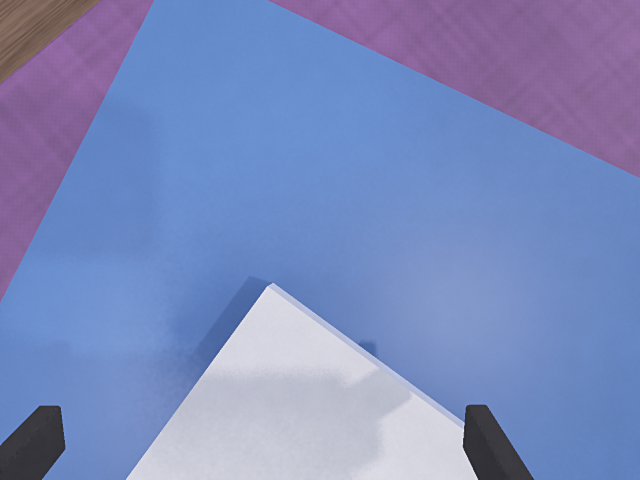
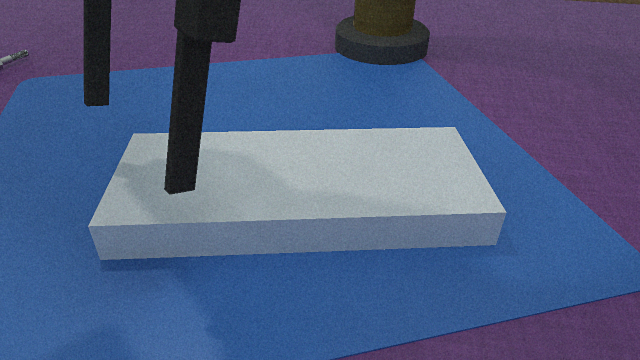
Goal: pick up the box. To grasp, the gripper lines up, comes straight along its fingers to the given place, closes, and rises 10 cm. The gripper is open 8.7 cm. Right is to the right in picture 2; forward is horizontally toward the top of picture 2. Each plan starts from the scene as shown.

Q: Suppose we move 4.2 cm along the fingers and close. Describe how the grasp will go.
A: It slips out as the fingers close.

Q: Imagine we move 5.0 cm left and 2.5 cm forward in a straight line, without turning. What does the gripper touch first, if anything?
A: Nothing

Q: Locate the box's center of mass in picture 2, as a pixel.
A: [300, 184]

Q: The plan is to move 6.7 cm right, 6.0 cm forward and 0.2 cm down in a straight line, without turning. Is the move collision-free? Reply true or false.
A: true
